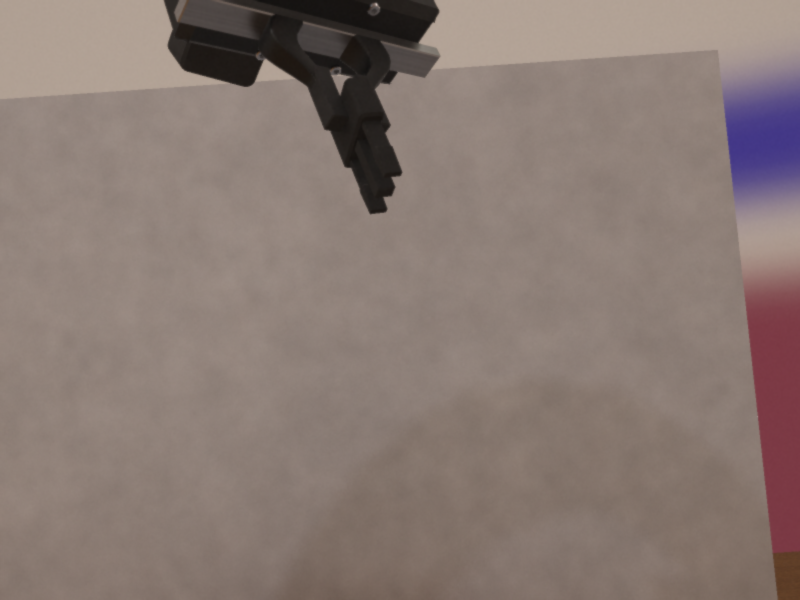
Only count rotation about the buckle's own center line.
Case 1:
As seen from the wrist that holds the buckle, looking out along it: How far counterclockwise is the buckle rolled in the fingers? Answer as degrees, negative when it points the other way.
-16.7
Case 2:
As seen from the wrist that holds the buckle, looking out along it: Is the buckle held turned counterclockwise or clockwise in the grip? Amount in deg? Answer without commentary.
Clockwise, 16.7°
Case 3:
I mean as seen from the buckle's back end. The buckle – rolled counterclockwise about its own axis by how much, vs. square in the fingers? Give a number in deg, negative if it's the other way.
-16.7
